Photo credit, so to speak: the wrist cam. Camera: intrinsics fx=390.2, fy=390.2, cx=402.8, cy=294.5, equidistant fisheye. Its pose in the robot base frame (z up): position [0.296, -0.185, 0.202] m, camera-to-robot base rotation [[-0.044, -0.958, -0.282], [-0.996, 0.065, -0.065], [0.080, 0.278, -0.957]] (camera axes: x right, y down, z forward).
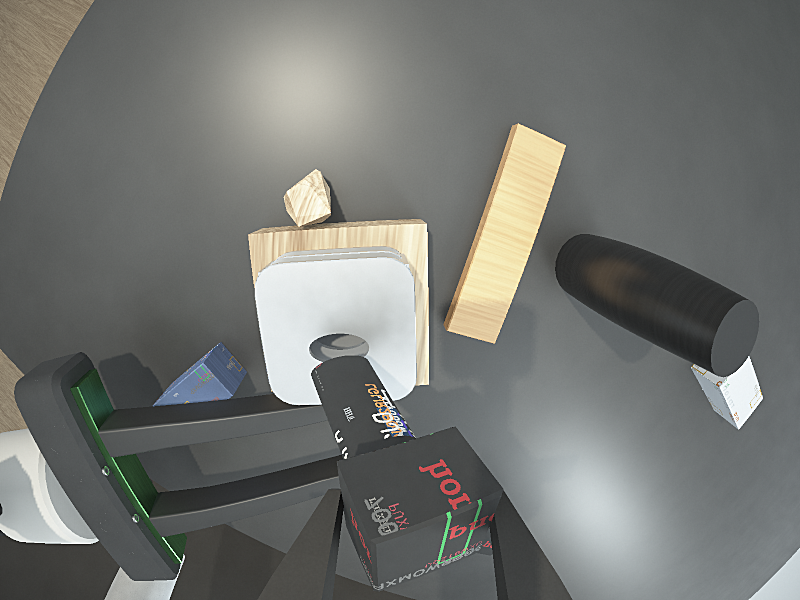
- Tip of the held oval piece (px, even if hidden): (339, 367)
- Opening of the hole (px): (338, 349)
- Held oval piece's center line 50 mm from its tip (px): (387, 461)
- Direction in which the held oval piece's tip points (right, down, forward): [-0.40, -0.42, 0.81]
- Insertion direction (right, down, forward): [-0.08, -0.28, 0.96]
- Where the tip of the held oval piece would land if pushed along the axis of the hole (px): (341, 356)
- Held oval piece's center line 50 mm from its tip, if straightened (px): (328, 446)
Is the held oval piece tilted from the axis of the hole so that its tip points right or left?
Left
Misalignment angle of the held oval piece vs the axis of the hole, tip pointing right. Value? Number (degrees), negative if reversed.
-21
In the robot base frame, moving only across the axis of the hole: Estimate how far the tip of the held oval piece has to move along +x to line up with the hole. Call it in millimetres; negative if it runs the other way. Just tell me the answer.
3
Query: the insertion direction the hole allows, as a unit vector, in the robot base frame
[0.00, 0.00, -1.00]
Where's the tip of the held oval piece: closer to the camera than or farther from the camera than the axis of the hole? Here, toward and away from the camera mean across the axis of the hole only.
Farther
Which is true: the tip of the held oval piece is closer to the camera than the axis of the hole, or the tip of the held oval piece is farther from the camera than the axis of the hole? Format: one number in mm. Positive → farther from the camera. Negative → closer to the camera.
3
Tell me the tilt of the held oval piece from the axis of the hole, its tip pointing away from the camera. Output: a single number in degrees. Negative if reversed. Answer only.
-7
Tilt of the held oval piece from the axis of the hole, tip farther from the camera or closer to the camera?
Closer
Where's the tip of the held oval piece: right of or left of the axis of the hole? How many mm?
Right, 2 mm
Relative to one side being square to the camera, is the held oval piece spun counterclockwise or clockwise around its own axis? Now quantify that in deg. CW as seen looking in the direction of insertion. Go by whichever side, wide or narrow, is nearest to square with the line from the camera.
Clockwise, 17 degrees
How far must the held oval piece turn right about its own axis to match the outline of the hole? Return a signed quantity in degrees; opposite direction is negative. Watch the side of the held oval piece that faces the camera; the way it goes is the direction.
-1
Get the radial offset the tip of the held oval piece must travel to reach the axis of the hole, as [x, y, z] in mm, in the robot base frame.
[3.4, 0.7, 0.0]
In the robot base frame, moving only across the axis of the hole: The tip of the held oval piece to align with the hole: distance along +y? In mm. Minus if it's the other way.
1
